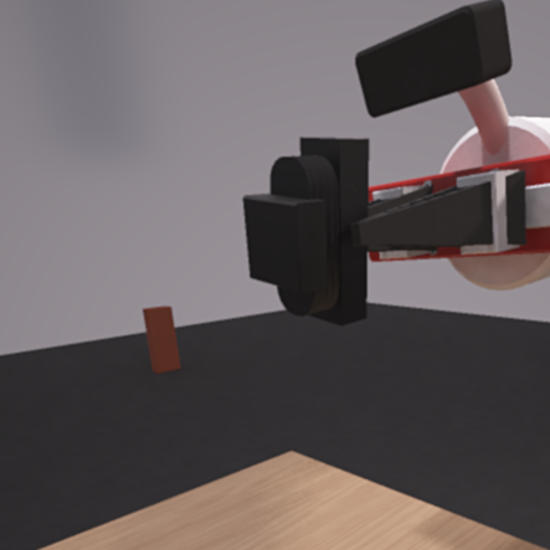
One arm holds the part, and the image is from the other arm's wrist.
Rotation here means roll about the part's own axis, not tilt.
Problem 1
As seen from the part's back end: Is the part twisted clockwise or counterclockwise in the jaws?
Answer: counterclockwise
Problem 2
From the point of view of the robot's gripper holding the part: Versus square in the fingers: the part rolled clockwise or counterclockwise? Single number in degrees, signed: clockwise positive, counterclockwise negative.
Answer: -11
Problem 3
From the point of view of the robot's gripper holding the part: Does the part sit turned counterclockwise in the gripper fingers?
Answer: yes
